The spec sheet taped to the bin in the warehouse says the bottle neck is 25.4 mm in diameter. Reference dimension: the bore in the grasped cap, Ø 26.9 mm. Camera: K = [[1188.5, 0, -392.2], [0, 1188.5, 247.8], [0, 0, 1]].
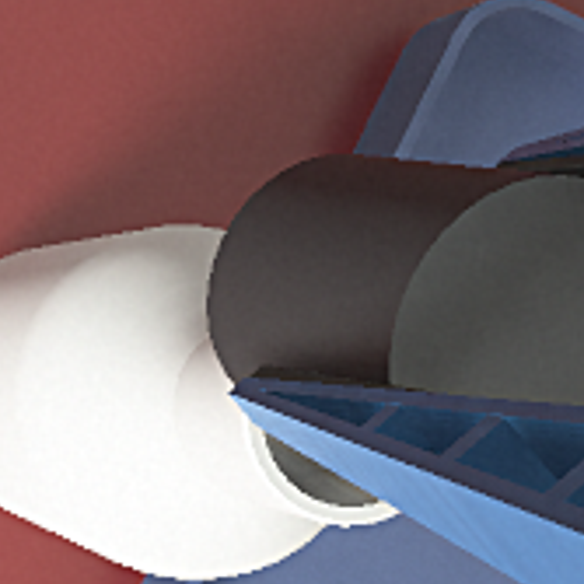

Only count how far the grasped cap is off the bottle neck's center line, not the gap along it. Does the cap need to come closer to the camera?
No.

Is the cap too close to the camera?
Yes.

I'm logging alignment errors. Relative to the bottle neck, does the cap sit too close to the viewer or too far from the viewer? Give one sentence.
It sits too close to the viewer.

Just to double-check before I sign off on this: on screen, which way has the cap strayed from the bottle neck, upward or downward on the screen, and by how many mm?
Upward, 16 mm

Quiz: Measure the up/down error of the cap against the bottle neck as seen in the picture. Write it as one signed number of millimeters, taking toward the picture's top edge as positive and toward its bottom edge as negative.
+16 mm

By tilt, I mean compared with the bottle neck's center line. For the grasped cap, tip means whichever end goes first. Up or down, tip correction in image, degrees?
Down 12°

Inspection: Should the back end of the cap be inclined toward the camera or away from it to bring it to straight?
The back end should be inclined 11° toward the camera.

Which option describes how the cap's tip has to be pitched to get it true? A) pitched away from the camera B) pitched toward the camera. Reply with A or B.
A
